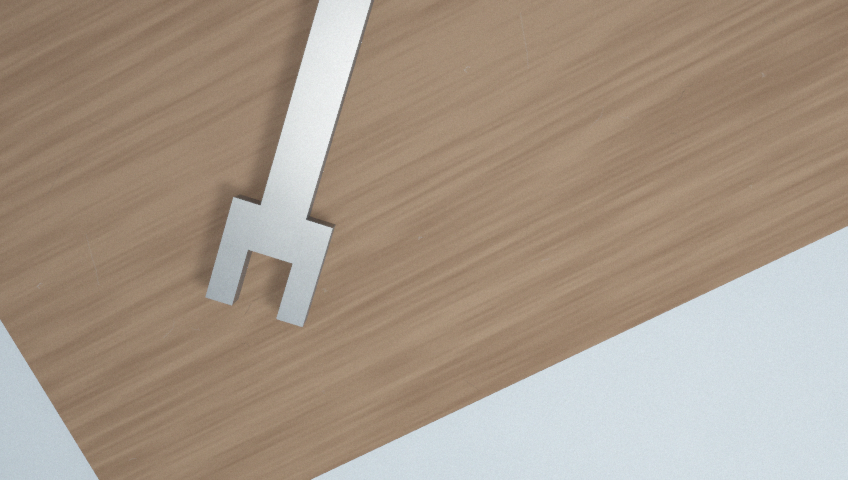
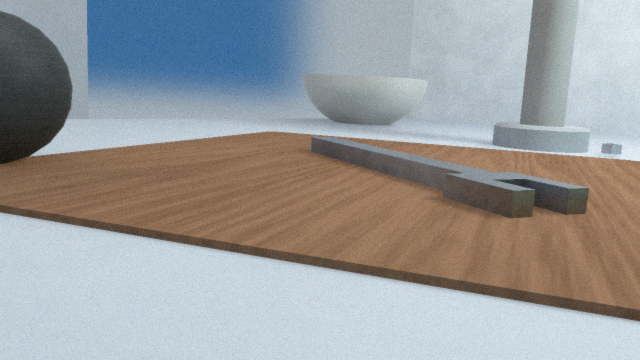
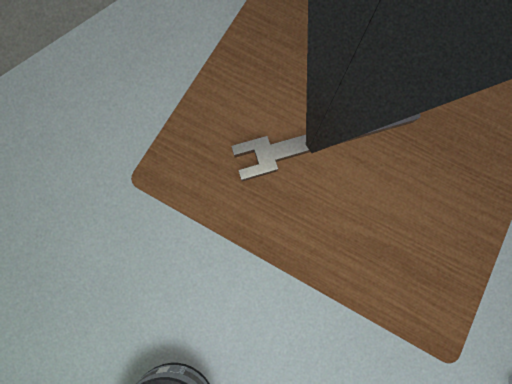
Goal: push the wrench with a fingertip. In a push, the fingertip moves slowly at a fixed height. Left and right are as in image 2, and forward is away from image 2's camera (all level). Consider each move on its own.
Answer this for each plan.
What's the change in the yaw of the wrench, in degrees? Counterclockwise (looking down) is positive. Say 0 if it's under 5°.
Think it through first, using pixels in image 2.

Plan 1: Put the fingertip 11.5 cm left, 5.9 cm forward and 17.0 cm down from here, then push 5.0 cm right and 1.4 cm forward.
Center of mass: (410, 166)
Path: (333, 156) to (416, 157)
Looking along the push, its line passes 3.3 cm left of the center of mass.
Pushing on the left turns it clockwise.
Answer: -20

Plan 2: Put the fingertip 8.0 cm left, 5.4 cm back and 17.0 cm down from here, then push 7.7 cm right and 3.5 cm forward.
Center of mass: (410, 166)
Path: (437, 196) to (599, 190)
Looking along the push, its line passes 8.1 cm right of the center of mass.
Pushing on the right turns it counterclockwise.
Answer: 28

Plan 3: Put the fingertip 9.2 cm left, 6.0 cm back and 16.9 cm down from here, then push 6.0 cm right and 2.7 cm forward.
Center of mass: (410, 166)
Path: (407, 197) to (545, 192)
Looking along the push, its line passes 8.1 cm right of the center of mass.
Pushing on the right turns it counterclockwise.
Answer: 14
